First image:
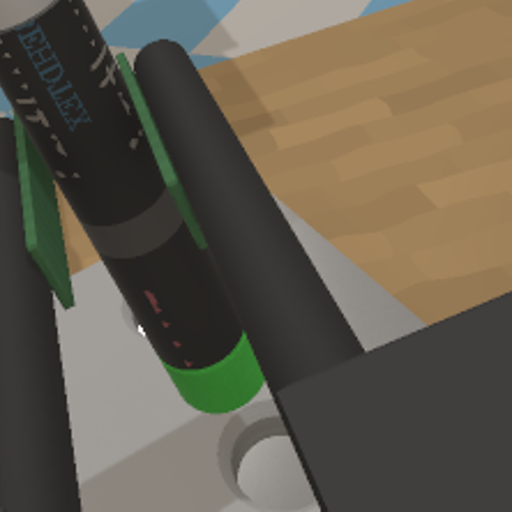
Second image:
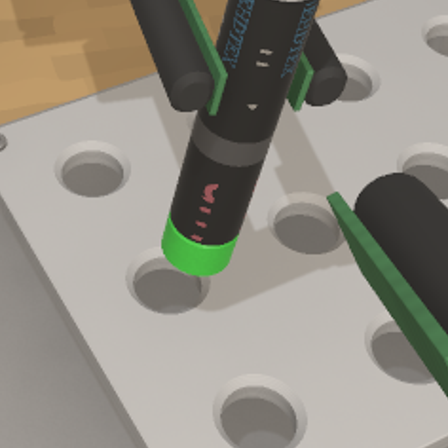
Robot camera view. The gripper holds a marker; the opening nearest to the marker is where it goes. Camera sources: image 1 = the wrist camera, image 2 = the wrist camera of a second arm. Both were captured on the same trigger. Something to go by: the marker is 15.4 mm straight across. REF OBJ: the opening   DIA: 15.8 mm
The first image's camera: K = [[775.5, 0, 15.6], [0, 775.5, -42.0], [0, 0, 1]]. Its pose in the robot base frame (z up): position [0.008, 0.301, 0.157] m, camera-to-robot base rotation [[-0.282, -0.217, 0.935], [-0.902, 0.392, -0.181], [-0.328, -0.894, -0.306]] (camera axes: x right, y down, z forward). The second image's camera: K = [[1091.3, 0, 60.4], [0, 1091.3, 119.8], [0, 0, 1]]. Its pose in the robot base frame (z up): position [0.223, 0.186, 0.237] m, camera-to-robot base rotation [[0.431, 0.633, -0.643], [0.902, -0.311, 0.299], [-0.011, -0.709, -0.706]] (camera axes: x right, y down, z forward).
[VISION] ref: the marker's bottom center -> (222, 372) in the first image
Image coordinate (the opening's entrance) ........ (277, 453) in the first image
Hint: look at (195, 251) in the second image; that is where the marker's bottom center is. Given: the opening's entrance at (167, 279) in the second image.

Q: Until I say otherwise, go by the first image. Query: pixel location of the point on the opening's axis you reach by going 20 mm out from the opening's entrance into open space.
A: (248, 361)

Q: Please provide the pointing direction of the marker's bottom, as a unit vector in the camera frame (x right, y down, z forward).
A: [0.45, 0.84, 0.31]

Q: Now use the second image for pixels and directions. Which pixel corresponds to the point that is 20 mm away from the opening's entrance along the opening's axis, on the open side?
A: (173, 223)

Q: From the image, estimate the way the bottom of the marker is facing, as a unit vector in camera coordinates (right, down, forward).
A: [-0.12, 0.73, 0.67]

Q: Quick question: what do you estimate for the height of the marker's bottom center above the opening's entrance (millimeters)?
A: 15 mm

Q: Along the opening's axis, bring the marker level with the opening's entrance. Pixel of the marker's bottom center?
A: (190, 291)

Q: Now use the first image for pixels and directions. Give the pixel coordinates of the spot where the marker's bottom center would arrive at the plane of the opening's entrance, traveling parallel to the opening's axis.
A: (244, 436)

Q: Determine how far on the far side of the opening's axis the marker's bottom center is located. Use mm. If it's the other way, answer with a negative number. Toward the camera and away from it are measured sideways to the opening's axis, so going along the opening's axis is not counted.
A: 4

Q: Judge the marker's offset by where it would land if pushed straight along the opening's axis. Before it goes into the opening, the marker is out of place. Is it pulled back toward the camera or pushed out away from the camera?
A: Pushed out

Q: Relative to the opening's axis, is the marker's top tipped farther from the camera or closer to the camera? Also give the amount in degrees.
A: closer, 1°

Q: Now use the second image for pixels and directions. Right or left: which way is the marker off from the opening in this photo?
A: It's off to the right.

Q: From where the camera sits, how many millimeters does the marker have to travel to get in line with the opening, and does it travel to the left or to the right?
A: 5 mm, to the left
